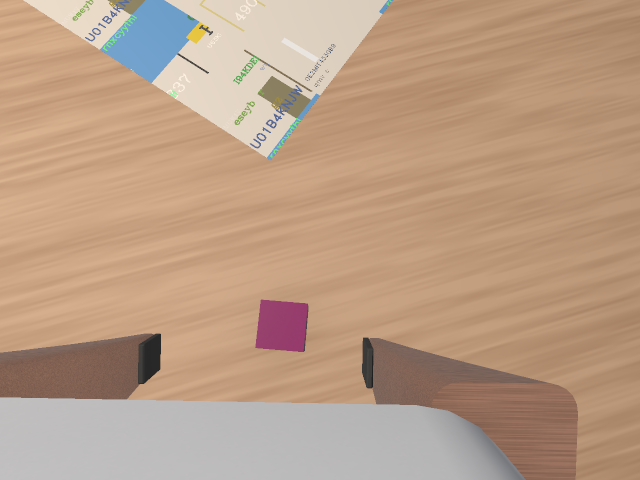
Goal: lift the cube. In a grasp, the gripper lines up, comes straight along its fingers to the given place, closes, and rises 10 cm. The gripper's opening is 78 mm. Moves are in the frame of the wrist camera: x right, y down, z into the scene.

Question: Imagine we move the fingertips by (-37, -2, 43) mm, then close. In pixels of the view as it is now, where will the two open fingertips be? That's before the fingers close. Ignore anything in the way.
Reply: (119, 324) and (278, 327)

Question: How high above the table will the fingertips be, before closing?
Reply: 12 mm

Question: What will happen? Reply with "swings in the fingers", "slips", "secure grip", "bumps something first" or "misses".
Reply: bumps something first
